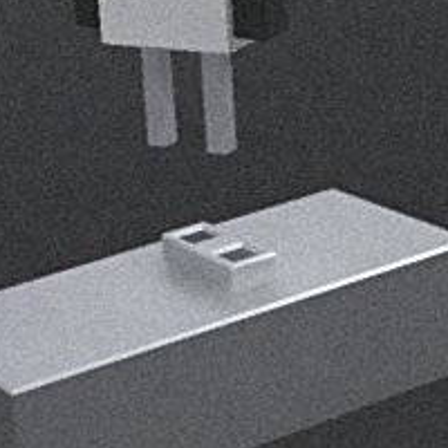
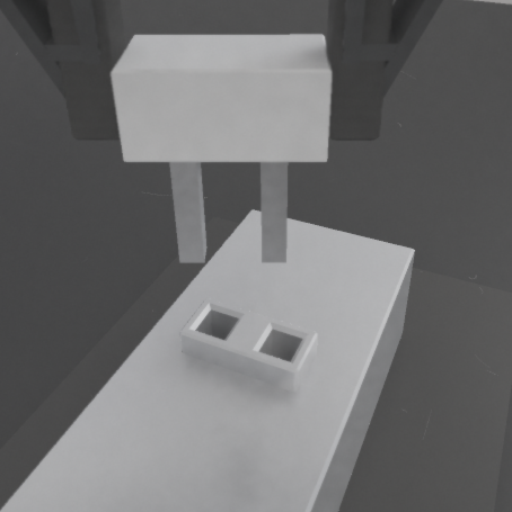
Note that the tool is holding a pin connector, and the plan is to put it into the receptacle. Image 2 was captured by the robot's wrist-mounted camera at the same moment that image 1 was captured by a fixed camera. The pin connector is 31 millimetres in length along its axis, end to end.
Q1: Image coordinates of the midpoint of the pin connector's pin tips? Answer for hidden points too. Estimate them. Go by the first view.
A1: (191, 146)
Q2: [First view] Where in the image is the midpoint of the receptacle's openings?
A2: (217, 242)
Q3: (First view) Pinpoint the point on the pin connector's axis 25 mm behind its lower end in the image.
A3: (182, 7)
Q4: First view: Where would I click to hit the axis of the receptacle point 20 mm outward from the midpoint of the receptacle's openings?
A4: (210, 136)
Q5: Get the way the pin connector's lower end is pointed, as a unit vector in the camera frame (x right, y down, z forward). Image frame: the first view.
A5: [0.12, 0.94, 0.33]
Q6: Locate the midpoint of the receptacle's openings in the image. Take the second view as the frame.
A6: (248, 331)
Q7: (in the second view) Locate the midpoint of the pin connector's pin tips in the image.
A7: (233, 255)
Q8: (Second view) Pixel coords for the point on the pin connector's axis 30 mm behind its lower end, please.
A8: (225, 61)
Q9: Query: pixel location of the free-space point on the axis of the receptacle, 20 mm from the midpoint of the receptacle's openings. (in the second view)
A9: (245, 236)
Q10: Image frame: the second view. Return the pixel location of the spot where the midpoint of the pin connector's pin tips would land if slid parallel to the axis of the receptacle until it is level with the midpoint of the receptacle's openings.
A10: (237, 347)
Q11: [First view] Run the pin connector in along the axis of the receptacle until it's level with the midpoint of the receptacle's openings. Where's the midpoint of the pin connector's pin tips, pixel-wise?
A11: (199, 248)
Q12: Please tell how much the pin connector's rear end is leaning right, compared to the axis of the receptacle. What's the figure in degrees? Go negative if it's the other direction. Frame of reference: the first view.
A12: 0
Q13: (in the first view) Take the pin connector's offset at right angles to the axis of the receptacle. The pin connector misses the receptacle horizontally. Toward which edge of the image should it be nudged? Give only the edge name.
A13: right
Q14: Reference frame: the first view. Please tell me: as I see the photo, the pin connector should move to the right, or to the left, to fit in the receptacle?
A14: To the right
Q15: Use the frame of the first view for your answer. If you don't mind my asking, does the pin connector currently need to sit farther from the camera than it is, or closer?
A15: farther
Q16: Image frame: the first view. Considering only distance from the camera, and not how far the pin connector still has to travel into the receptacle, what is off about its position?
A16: It is too close to the camera
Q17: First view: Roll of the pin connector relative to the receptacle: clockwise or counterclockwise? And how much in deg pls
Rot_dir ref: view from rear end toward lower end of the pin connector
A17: Counterclockwise, 23 degrees
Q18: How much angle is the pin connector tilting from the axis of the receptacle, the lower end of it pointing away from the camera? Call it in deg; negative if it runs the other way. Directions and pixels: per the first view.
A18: 0
